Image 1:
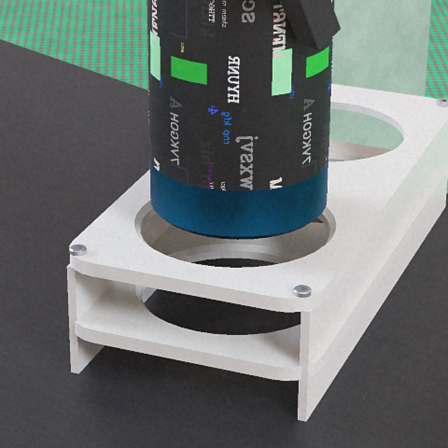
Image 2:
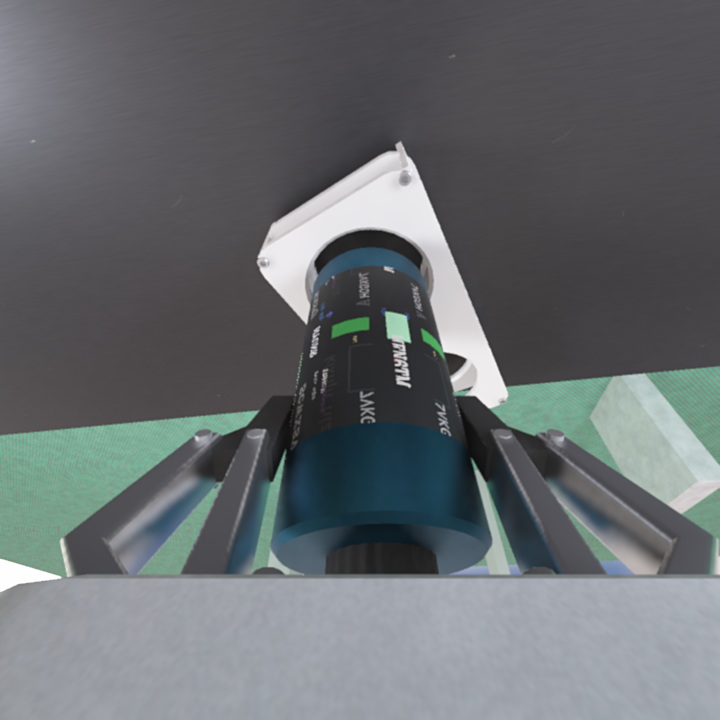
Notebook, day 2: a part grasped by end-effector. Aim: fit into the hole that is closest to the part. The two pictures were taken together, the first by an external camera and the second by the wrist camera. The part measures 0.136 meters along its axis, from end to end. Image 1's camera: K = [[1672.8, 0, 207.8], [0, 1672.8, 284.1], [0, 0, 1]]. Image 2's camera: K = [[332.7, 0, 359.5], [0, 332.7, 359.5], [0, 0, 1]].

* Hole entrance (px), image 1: (235, 222)
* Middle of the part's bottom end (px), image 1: (238, 203)
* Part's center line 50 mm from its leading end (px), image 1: (240, 66)
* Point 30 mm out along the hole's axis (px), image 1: (236, 142)
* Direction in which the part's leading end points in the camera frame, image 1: [0.00, 0.89, 0.46]
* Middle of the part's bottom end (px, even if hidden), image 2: (369, 299)
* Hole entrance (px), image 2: (369, 289)
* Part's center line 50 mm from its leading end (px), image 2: (372, 366)
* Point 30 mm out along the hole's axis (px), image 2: (370, 324)
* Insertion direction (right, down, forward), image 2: [0.00, -0.71, 0.70]
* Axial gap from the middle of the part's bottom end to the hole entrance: 6.6 mm
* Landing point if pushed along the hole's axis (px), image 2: (369, 292)
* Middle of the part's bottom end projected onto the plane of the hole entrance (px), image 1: (238, 221)

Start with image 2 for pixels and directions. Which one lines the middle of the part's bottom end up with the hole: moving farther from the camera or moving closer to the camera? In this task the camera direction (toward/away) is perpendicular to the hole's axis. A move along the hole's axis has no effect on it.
Closer

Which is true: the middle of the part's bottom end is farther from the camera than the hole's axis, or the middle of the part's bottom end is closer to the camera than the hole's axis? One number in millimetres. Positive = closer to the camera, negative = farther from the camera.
-1.4

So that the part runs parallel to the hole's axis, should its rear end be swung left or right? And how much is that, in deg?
0°

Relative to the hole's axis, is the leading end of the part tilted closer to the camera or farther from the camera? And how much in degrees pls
0°

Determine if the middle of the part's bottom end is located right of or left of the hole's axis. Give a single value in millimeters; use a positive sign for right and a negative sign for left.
-0.1
